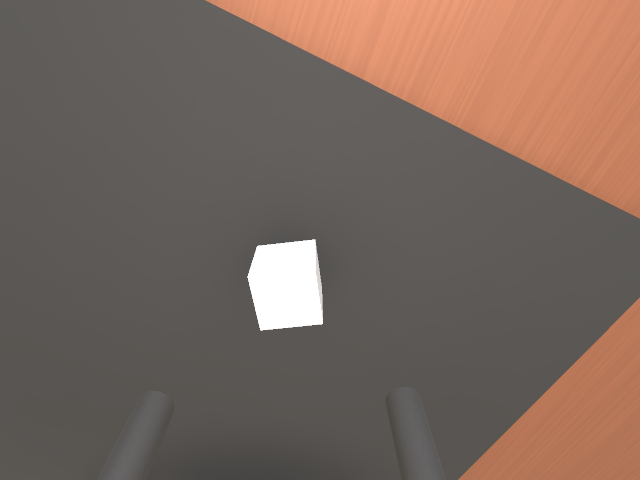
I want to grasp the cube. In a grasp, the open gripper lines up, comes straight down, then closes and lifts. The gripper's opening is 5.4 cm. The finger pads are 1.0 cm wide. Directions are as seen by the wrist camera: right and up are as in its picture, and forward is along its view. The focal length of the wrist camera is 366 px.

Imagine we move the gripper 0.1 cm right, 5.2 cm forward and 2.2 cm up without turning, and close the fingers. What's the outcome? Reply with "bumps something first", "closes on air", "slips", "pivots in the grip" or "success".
success

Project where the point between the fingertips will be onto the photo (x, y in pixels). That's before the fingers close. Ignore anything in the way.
[295, 288]

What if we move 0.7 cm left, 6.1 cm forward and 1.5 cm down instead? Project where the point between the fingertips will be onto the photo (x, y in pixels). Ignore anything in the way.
[278, 373]

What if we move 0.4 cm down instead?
[280, 414]

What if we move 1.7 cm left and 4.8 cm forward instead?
[251, 345]

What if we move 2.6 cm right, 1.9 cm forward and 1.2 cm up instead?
[372, 333]

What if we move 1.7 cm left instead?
[212, 400]
